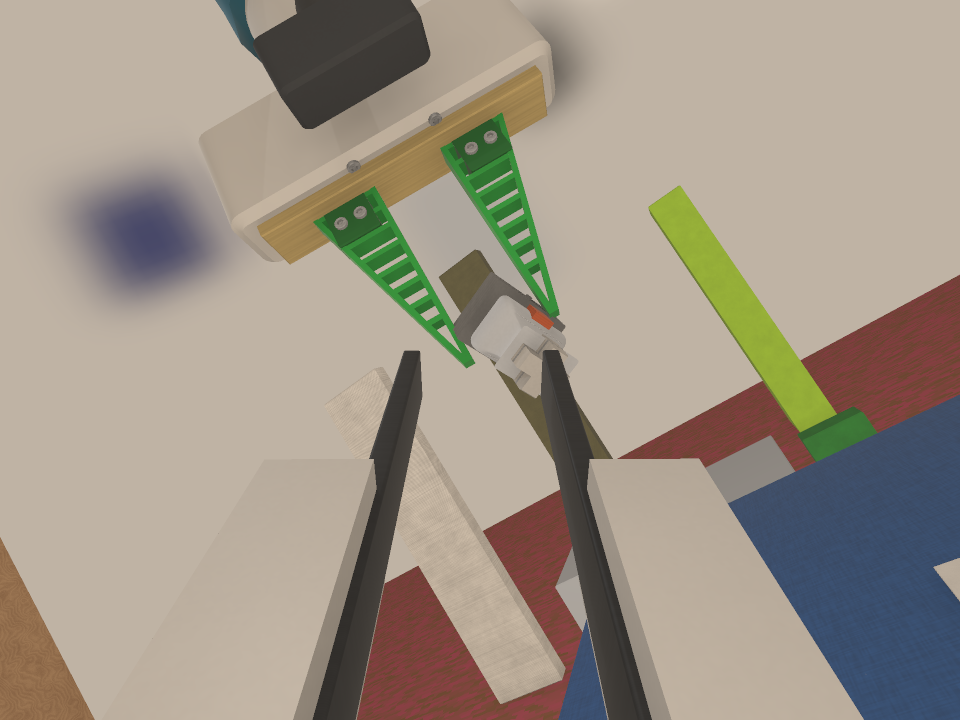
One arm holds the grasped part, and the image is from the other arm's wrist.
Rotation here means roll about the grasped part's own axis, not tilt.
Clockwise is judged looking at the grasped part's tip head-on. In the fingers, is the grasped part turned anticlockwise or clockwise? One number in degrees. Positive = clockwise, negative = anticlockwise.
-26
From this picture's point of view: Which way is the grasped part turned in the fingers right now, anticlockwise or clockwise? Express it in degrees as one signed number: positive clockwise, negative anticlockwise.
-26
